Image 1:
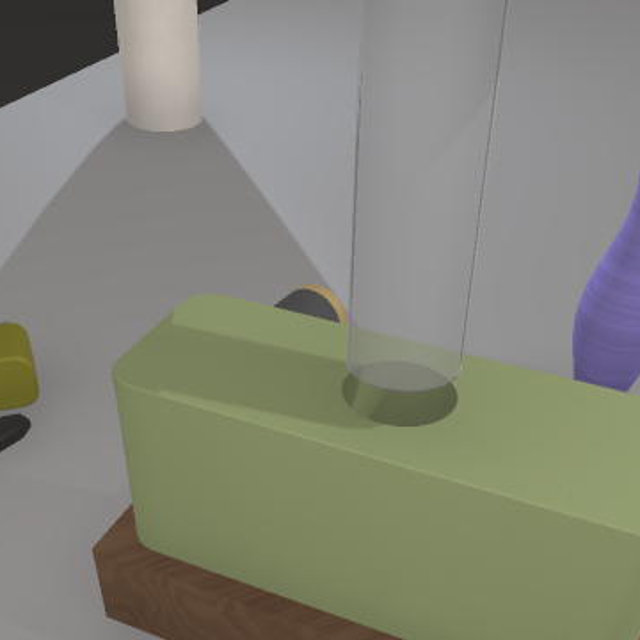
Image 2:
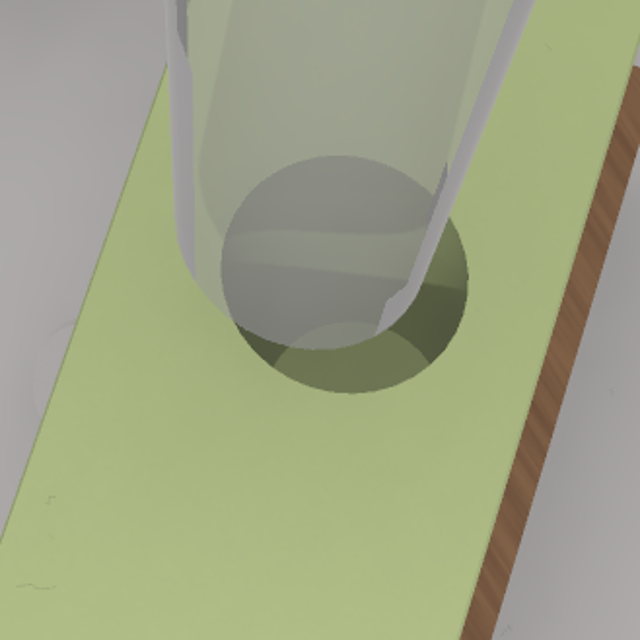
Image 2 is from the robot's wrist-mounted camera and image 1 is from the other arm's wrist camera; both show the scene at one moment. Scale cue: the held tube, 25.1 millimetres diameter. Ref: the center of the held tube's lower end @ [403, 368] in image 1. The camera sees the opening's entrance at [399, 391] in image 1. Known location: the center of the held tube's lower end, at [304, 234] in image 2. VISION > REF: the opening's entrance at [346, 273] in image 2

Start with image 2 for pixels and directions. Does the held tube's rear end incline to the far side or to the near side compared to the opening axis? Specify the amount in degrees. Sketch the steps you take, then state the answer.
If it were straight, the held tube would be seen about 26° from end-on
It's seen about 28° from end-on
Its rear end leans 28 - 26 = 2° to the far side, so its tip points to the near side
Answer: Far side, 2°
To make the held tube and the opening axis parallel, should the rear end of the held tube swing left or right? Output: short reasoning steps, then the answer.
Tip at [304, 234]
30 mm back along its center line: [338, 39]
If it were straight, that would be at [279, 48]
The difference has a component of 59.7 px right
At about 13.36 px/mm, that's 59.7 / 13.36 = 4.5 mm
Its rear end leans asin(4.5 / 30) = 9° that way, so its tip points left
Answer: Left
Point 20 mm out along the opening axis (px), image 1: [410, 314]
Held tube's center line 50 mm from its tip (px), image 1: [424, 117]
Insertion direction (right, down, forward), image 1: [-0.02, 0.72, 0.69]
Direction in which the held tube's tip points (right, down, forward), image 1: [0.01, 0.82, 0.57]
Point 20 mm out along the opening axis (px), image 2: [340, 180]
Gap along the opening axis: 8.7 mm
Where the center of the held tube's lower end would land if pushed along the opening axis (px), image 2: [309, 271]
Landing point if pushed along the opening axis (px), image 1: [398, 401]
